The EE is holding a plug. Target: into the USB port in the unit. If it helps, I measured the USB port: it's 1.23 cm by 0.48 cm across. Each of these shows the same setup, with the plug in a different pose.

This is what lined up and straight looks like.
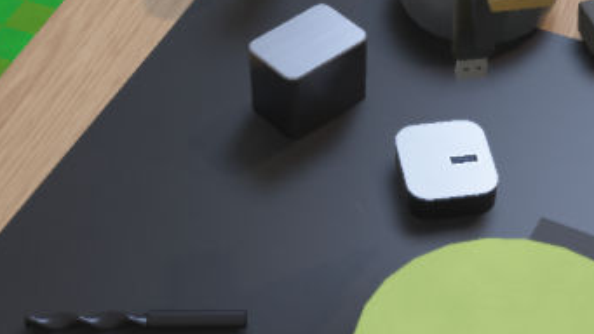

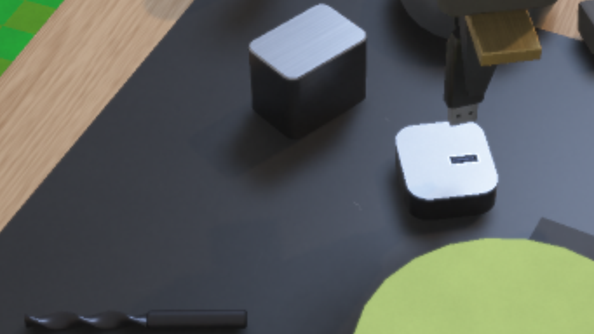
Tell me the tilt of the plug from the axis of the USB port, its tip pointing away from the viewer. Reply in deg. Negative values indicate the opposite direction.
0

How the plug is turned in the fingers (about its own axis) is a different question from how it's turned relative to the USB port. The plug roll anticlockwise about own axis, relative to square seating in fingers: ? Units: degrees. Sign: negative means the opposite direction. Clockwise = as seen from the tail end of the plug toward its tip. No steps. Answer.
9

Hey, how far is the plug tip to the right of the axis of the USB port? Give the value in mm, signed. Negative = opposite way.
-2.2

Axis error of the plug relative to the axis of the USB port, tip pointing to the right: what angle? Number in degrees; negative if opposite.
0

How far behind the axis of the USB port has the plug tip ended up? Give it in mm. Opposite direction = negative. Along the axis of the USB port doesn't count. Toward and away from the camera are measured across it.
-1.7

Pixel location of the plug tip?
(461, 120)

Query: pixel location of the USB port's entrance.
(464, 159)

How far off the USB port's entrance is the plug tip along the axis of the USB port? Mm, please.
24.7 mm
